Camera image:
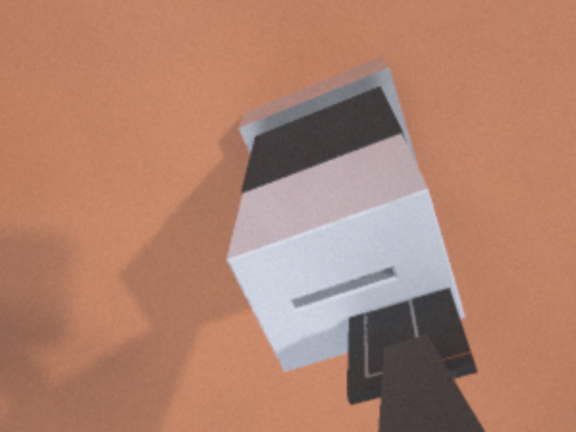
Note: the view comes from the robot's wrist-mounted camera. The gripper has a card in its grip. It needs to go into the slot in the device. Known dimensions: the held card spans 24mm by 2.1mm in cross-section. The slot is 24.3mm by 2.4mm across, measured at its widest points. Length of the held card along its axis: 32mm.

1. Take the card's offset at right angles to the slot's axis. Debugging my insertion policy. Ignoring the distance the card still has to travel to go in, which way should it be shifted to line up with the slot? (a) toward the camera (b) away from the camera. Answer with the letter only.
a
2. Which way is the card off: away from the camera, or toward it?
away
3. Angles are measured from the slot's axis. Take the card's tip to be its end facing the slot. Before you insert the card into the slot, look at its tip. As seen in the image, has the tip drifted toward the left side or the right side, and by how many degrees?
The right side, 3 degrees
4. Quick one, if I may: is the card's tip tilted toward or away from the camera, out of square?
Away
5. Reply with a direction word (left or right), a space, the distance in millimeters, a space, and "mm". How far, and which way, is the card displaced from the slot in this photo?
right 12.1 mm
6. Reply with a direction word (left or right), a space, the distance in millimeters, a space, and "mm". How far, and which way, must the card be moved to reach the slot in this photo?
left 12.1 mm
